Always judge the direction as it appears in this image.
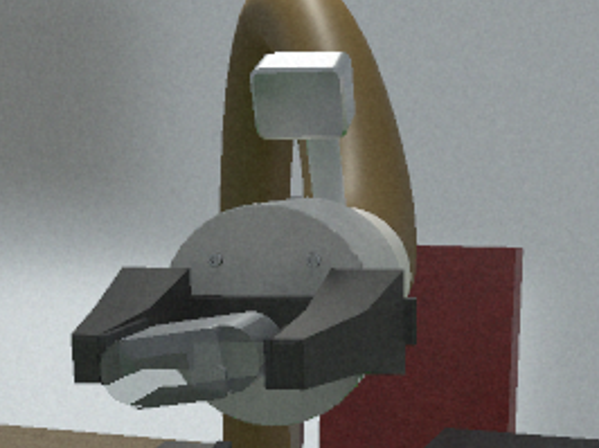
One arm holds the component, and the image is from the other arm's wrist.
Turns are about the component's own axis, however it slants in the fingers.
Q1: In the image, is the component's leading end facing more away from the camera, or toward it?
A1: toward
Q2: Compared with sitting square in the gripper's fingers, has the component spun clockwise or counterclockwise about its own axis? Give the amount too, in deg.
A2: counterclockwise, 9°
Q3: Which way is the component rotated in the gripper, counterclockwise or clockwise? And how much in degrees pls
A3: counterclockwise, 9°
